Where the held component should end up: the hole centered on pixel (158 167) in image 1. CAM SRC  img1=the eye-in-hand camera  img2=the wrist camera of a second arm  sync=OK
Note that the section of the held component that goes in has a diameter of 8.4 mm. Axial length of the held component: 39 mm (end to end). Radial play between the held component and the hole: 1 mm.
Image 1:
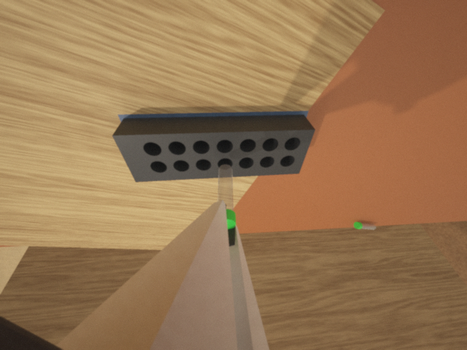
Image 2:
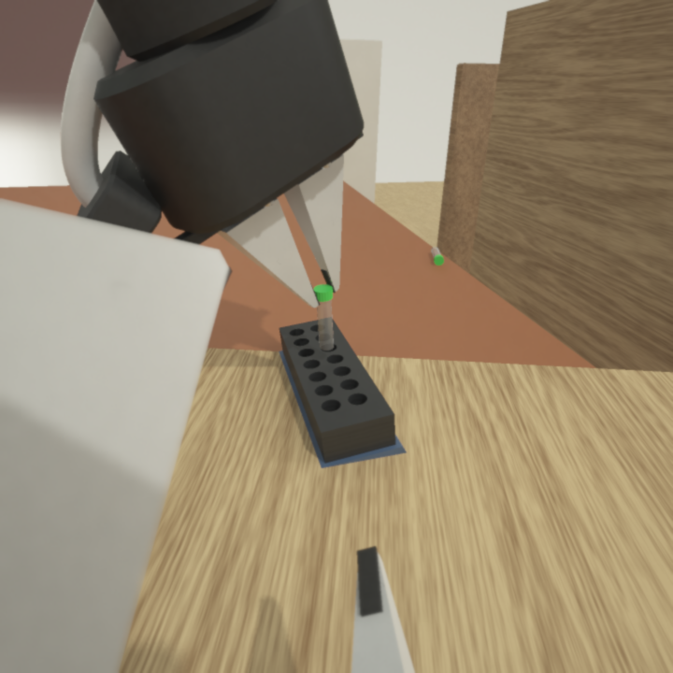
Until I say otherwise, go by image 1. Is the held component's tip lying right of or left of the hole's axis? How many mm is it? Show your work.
Tip at [225, 168], hole at [158, 167]
Gap along the axis ≈ 9.4 mm
Pushed straight in, it lands at [224, 159]
Its miss has a component of 64.7 px right
Scale that way ≈ 1.56 px/mm
Offset = 64.7 / 1.56 = 41.5 mm
Answer: Right, 41.5 mm
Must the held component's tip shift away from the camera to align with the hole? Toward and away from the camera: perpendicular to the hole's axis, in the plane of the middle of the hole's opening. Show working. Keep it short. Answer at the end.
Image 1: tip at [225, 168], hole at [158, 167]
Image 2: tip at [326, 347], hole at [357, 399]
Let g be the gap along the axis, d the offset away from image 1's camera, and s the offset to the right in image 1
s ≈ 41.5 mm
In image 1 it looks -9.2 mm out along the axis: 0.7 g + 0.7 d - 0.16 s = -9.2
In image 2 it looks -15.6 mm across the axis (right is positive): 1.0 d - 0.06 s = -15.6
Solving: g = 9.5 mm, d = -13.1 mm
Answer: Yes
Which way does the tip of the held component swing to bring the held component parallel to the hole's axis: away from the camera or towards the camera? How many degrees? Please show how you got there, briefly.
Tip at [225, 168]
20 mm back along its center line: [225, 194]
If it were straight, that would be at [227, 193]
The difference has a component of 0.9 px away from the camera
At about 1.21 px/mm, that's 0.9 / 1.21 = 0.7 mm
Its tail end leans asin(0.7 / 20) = 2° that way, so its tip points towards the camera
Answer: Away, 2°
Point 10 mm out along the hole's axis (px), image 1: [155, 177]
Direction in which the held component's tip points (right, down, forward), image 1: [-0.04, -0.72, 0.70]
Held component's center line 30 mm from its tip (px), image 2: [323, 302]
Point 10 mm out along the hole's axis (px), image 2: [356, 383]
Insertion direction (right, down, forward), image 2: [0.09, 0.88, 0.46]
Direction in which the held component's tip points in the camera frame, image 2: [0.05, 0.86, 0.51]
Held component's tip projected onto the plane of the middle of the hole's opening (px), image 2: [328, 360]
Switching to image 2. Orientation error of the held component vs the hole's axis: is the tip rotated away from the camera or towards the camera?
Away
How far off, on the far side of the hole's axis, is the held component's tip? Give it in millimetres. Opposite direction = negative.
41.2
